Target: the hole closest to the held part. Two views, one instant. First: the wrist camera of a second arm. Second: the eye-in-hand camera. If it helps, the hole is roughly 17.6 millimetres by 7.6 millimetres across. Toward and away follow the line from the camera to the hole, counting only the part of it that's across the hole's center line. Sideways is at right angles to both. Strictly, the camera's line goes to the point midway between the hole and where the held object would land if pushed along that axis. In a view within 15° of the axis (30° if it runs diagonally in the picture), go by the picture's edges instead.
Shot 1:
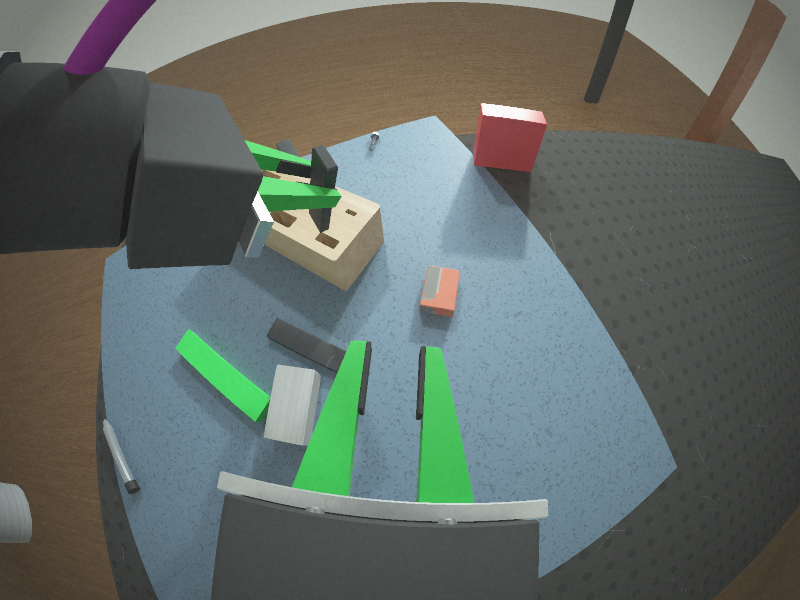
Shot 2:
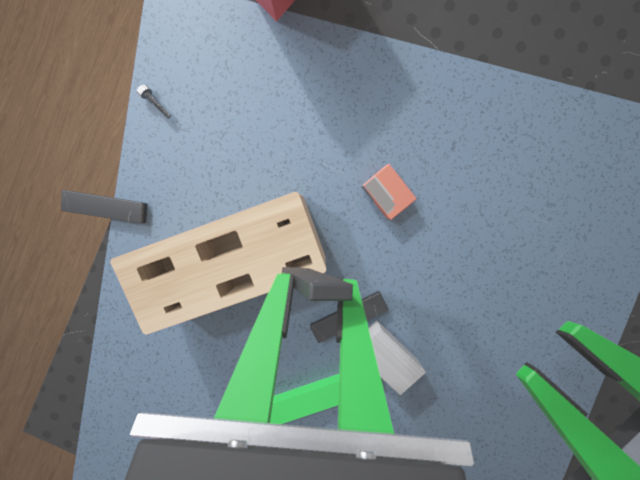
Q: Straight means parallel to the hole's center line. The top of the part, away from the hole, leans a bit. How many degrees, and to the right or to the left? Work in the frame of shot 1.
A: 12° to the right
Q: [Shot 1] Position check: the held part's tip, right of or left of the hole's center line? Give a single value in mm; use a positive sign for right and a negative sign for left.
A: -1
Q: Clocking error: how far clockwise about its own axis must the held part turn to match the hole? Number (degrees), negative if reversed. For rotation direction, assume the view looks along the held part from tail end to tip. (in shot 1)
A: -25
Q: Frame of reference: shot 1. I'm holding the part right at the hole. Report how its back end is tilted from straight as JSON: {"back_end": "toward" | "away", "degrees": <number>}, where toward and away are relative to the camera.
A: {"back_end": "toward", "degrees": 15}
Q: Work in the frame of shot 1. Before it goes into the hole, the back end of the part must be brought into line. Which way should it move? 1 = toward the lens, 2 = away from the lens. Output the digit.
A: 2
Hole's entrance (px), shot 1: (327, 240)
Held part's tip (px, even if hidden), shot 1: (318, 221)
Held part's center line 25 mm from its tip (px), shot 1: (320, 200)
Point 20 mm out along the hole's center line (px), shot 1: (320, 222)
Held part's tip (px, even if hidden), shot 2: (295, 272)
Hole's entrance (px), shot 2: (298, 263)
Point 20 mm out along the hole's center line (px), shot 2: (295, 270)
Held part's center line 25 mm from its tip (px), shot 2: (305, 278)
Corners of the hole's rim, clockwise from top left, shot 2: (284, 262), (309, 254), (313, 264), (288, 273)
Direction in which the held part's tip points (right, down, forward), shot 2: [-0.29, 0.01, 0.96]
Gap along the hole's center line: 22 mm
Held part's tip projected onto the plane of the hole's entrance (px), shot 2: (298, 264)
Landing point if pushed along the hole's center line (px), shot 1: (326, 240)
